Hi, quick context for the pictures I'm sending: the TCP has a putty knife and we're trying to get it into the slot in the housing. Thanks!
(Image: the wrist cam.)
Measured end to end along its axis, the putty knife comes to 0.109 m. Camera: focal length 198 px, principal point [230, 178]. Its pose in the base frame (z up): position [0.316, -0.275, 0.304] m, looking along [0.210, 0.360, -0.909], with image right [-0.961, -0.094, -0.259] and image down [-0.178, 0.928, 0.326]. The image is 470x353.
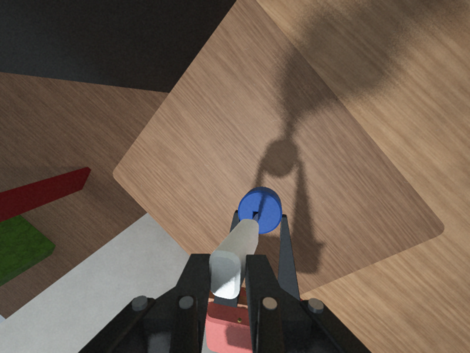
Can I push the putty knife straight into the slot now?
Not yet. Swing the putty knife's rear end 3° to the right, pivoting on its leading end. Move the putty knife 2.0 mm to the left and 1.6 mm away from the viewer. Then slide it straight in.

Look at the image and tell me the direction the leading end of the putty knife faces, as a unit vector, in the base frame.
[-0.05, 0.28, -0.96]

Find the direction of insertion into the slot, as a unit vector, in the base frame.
[0.00, 0.24, -0.97]

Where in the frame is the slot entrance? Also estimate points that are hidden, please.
[255, 218]

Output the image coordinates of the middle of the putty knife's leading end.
[257, 218]

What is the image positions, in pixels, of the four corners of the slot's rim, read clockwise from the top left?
[253, 211], [258, 212], [257, 225], [252, 224]

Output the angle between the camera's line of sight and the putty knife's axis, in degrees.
16

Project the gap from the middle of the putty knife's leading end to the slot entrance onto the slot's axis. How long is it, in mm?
Can't tell exactly from this far: roughly 0 to 5 mm. A closer look would help.

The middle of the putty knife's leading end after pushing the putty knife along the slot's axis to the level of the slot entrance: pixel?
[257, 217]

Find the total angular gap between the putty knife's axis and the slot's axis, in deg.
4
